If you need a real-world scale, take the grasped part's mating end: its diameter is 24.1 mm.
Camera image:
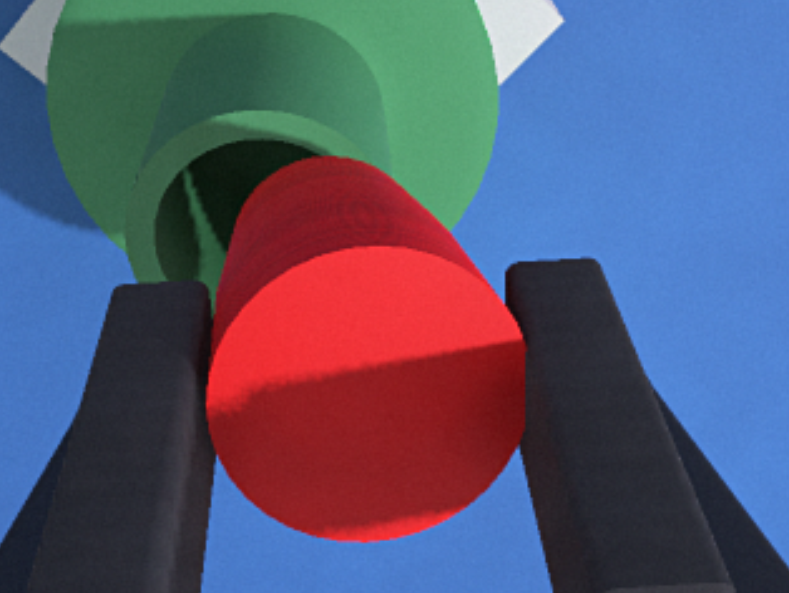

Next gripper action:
Swing the grasped part's tail end 5° left and 8° farther from the camera, pivoting on its tip. Move the grasped part 7.1 mm left and 3.6 mm farther from the camera. Then push it straight in.

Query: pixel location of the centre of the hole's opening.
[263, 240]

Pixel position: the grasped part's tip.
[328, 249]

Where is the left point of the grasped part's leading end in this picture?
[231, 247]

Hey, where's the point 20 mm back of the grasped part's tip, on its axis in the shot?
[348, 321]

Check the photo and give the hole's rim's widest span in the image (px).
217

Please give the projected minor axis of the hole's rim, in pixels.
193

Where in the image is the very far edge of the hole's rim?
[260, 333]

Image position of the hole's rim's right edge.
[371, 245]

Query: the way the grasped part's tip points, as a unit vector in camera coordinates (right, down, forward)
[-0.14, -0.37, 0.92]

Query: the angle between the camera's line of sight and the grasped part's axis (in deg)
20

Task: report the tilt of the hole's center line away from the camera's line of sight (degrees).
26

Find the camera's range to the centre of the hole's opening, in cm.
13.8 cm

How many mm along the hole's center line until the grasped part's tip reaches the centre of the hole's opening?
8.7 mm

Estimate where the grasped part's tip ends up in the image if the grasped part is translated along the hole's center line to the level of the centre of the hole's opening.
[327, 214]

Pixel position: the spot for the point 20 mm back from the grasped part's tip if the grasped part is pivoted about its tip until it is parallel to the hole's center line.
[329, 347]

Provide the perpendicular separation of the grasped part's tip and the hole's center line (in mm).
8.0
